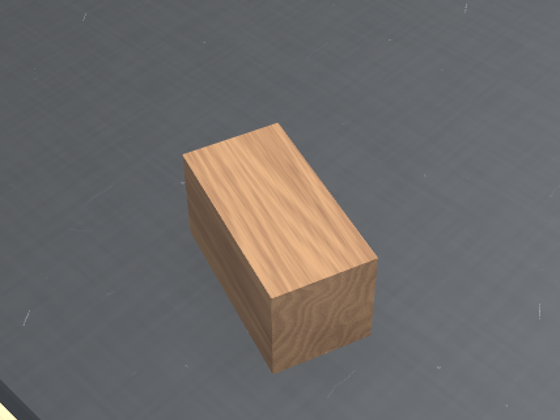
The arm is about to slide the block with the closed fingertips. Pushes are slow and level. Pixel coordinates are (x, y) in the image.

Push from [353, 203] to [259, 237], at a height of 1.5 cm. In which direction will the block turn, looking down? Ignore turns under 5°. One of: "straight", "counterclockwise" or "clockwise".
counterclockwise
